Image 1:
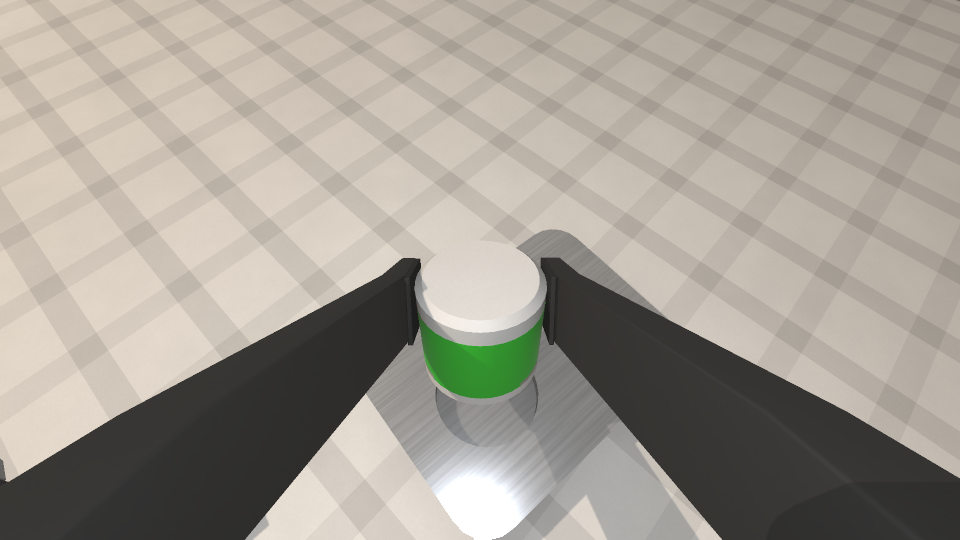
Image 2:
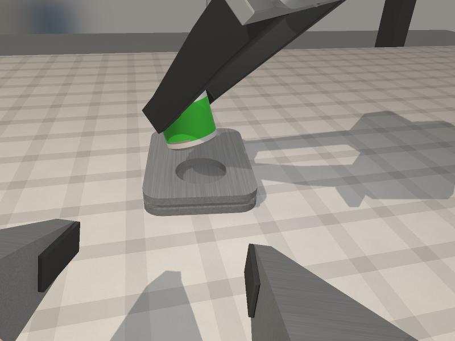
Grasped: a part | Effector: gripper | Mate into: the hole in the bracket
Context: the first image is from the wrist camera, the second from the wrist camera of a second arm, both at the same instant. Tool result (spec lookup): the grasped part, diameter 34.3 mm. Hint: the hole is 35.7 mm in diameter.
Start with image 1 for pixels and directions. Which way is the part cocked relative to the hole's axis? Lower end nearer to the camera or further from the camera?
Nearer
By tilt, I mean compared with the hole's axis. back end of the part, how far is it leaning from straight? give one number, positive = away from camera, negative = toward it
+18°
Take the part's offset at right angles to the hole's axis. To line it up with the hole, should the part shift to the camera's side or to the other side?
the camera's side
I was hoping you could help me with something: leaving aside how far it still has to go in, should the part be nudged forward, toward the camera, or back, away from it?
forward
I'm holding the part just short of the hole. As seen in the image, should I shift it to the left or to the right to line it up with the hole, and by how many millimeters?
To the right, 3 mm
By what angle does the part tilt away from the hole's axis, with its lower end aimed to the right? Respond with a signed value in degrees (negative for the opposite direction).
2
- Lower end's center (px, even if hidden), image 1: (481,359)
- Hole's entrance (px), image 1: (486,392)
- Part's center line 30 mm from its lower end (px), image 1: (480,289)
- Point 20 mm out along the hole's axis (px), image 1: (488,375)
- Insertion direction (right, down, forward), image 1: [-0.01, 0.51, 0.86]
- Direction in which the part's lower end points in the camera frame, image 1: [0.01, 0.75, 0.66]
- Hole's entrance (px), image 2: (201,170)
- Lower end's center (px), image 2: (193,141)
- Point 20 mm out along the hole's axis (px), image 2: (200,144)
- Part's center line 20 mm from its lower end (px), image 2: (184,113)
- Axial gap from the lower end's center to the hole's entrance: 21 mm
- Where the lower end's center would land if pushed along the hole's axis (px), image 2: (193,169)
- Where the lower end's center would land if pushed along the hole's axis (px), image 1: (480,379)
